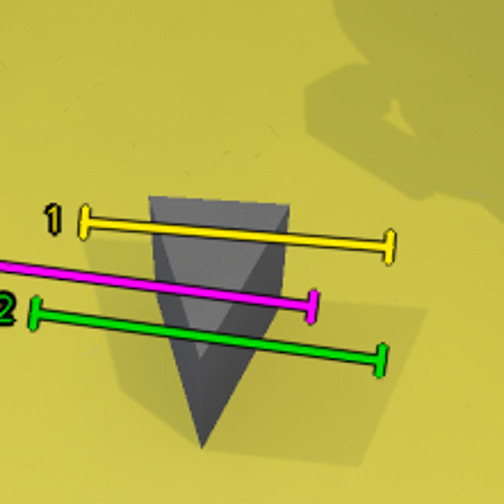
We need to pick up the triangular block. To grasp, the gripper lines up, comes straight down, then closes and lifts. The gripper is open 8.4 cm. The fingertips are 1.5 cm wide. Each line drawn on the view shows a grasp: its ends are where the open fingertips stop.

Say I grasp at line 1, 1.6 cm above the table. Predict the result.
The fingers miss it, and close on air.
